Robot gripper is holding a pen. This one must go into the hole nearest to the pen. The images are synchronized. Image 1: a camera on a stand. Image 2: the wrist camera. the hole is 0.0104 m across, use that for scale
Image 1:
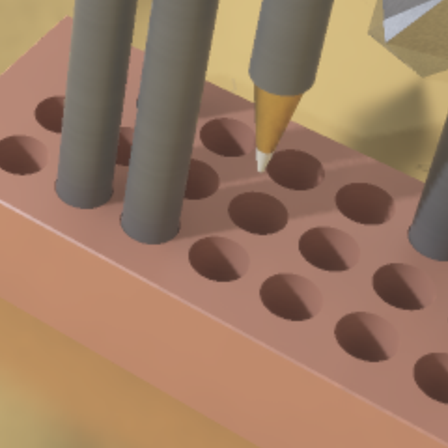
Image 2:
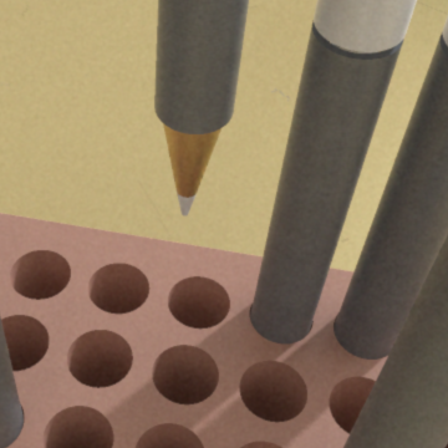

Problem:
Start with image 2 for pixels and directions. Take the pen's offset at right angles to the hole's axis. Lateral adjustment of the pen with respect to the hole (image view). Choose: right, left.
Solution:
Right
